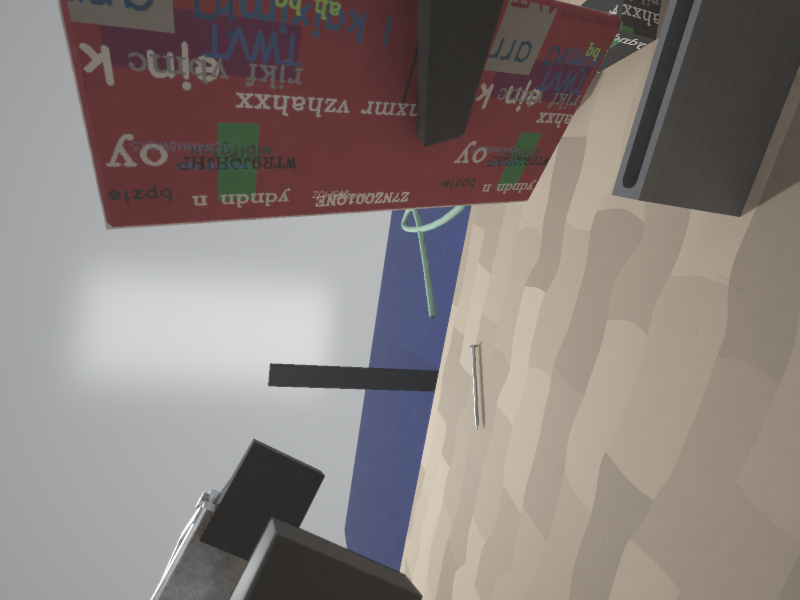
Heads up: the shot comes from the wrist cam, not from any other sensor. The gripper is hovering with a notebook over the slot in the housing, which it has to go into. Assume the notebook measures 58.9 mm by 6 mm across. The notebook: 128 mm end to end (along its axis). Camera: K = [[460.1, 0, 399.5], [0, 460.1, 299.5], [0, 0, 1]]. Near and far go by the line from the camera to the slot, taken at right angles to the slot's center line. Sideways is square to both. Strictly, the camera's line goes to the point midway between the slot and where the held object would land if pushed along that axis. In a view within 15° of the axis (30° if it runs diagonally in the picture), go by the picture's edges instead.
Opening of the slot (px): (657,92)
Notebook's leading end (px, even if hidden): (565,119)
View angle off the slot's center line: 52°
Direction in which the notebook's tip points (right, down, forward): [0.86, -0.15, 0.49]
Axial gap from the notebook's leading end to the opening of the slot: 28 mm
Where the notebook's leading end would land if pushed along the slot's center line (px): (638,134)
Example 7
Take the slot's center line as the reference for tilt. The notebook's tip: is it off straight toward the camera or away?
Away, by 19°.
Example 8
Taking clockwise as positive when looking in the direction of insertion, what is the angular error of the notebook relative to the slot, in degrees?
26°
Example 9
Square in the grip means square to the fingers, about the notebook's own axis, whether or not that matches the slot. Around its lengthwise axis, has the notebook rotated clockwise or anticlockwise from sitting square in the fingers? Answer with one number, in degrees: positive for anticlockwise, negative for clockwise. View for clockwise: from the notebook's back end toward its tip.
14
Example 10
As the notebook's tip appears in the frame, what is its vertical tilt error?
Tip tilted up
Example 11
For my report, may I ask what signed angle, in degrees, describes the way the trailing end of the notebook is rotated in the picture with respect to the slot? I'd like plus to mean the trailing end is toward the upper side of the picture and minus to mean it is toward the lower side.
-4°
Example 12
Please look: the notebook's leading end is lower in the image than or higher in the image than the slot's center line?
Lower
